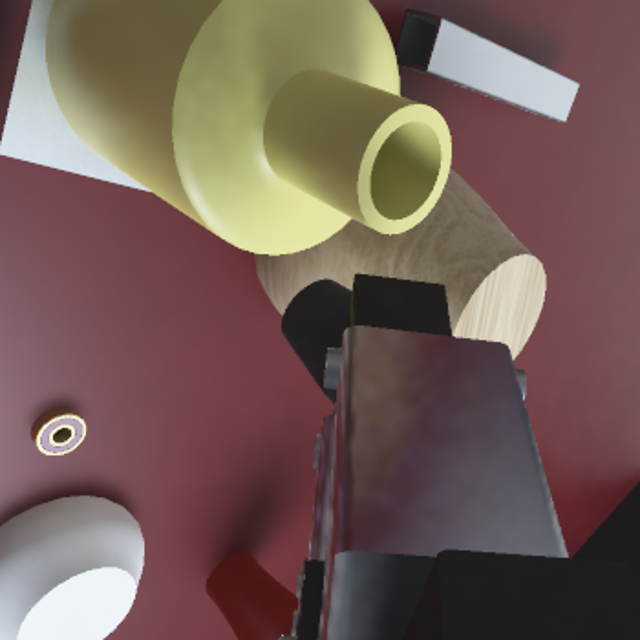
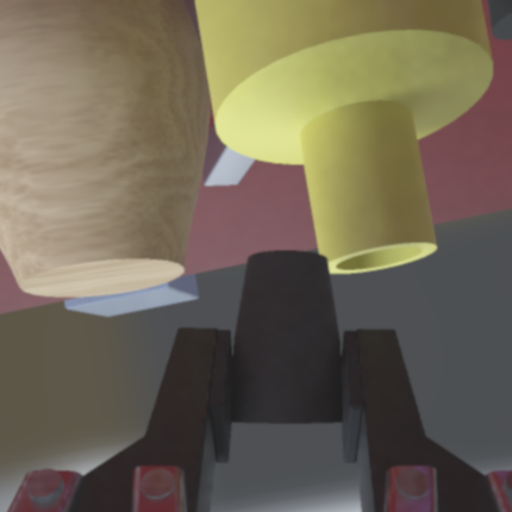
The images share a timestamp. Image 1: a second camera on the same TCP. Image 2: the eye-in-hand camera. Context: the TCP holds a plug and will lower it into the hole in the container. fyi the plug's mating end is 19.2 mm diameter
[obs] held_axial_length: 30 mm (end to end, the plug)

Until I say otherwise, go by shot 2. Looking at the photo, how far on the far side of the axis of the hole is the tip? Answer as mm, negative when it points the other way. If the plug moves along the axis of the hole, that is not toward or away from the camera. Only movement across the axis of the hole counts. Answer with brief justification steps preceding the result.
Shot 2: tip at (287, 259), hole at (378, 259)
Shot 1: tip at (312, 311), hole at (407, 172)
Let g be the gap along the axis, d the offset away from shot 2's camera, and s the offset to the right in shot 2
s ≈ -18.0 mm
In shot 2 it looks -3.1 mm out along the axis: 0.98 g + 0.18 d + 0.01 s = -3.1
In shot 1 it looks 30.8 mm across the axis (down is positive): -0.57 d - 0.82 s = 30.8
Solving: g = 2.2 mm, d = -28.1 mm
So: -28.1

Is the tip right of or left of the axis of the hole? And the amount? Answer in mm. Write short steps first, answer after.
Tip at (287, 259), hole at (378, 259)
Gap along the axis ≈ 2.2 mm
Pushed straight in, it lands at (285, 247)
Its miss has a component of 88.9 px left
Scale that way ≈ 4.93 px/mm
Offset = 88.9 / 4.93 = 18.0 mm
So: left, 18.0 mm
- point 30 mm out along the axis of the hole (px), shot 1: (527, 225)
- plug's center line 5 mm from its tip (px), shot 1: (328, 326)
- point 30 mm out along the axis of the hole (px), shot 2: (402, 391)
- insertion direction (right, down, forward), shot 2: [-0.17, -0.98, 0.05]
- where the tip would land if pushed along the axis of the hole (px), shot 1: (305, 306)

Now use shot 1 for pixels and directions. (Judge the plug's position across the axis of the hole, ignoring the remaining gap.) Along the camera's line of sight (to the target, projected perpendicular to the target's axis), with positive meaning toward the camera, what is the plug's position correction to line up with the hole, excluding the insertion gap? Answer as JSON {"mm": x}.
{"mm": -7.9}

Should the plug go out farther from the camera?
Yes

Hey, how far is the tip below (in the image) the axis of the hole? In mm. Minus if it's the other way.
32.5

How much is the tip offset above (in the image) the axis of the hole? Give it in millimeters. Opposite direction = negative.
-32.5
